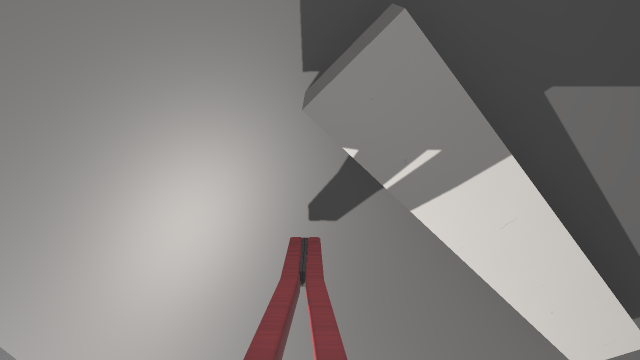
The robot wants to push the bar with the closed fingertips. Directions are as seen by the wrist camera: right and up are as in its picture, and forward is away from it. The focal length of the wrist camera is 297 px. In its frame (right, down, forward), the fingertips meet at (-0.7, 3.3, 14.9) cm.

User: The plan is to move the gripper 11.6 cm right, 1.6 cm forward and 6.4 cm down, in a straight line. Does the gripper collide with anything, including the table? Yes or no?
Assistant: No
